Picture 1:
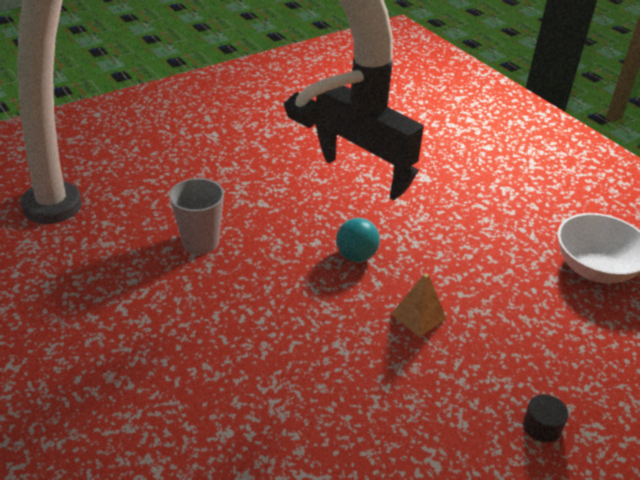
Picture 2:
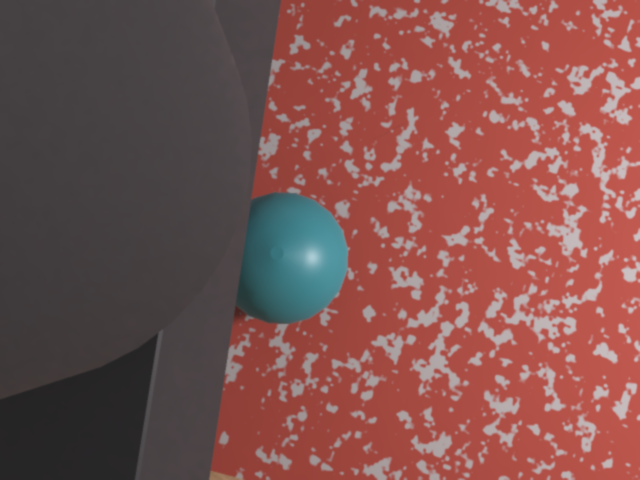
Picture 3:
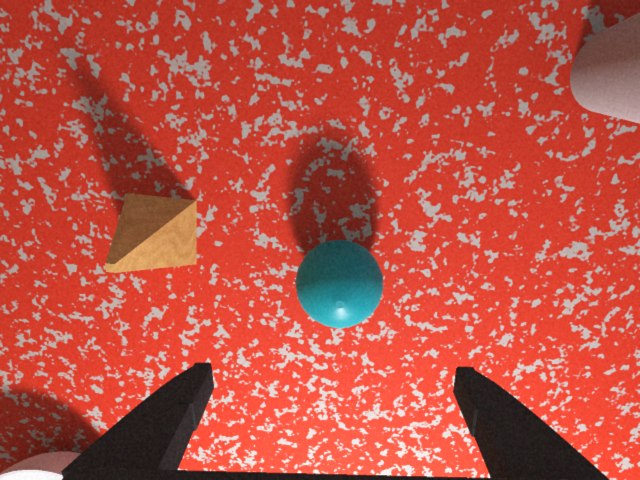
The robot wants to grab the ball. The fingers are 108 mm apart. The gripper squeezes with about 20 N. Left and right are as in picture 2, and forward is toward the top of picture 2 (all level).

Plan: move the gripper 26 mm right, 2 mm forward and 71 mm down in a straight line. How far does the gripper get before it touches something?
All the way
